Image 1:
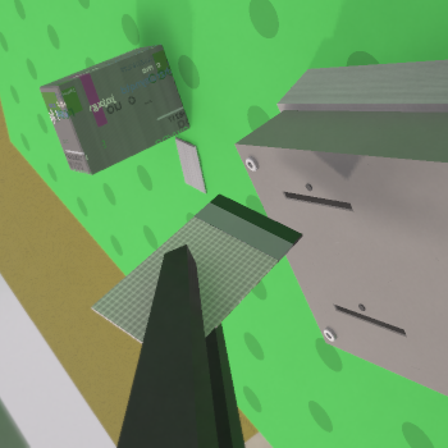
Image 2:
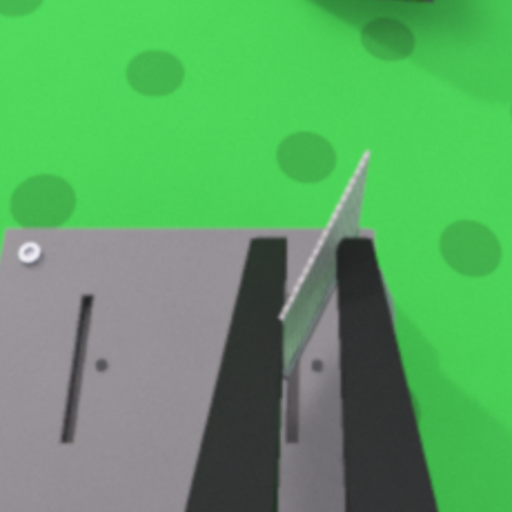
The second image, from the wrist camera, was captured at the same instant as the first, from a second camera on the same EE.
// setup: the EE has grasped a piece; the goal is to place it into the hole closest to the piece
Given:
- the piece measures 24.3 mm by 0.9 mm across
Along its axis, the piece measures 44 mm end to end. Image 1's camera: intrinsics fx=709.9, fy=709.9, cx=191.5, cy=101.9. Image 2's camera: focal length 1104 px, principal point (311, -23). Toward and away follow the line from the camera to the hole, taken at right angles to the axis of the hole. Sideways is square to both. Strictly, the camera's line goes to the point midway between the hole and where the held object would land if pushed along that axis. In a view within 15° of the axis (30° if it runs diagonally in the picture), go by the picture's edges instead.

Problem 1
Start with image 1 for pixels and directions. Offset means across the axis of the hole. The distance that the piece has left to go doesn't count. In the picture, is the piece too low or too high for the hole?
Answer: It's too high in the picture.

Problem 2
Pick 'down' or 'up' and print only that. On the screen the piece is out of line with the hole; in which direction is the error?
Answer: up

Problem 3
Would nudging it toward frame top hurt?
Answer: Yes

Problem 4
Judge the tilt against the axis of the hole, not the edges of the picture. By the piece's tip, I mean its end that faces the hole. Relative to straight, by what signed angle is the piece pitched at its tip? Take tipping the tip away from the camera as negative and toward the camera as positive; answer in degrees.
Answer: -11°

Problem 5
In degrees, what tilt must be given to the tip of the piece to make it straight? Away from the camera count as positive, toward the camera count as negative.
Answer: -11°

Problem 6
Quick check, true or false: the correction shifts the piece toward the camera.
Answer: True

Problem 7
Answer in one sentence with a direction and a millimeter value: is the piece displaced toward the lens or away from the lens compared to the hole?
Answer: It is displaced 0.9 mm away from the lens.

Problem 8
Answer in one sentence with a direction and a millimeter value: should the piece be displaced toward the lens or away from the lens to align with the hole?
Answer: It should be displaced 0.9 mm toward the lens.

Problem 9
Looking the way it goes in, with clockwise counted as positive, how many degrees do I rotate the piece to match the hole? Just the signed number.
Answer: -27

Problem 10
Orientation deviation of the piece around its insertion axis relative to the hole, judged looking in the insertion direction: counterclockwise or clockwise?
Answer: clockwise

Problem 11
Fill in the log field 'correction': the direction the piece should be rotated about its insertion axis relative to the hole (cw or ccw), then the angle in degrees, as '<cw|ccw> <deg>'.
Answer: ccw 27

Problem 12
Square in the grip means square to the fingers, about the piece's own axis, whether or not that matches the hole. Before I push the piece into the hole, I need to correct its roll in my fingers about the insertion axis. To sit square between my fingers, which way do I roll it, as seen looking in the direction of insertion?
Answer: Counterclockwise

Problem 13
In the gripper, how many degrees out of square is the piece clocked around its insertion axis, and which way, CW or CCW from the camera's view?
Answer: 27° CW

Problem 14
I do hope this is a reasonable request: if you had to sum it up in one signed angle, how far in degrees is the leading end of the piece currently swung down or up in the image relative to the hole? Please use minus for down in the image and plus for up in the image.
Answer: +6°

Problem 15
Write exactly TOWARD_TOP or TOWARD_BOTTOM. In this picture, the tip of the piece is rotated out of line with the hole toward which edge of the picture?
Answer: TOWARD_TOP

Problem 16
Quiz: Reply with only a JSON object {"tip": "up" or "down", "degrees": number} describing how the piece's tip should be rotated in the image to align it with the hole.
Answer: {"tip": "down", "degrees": 6}
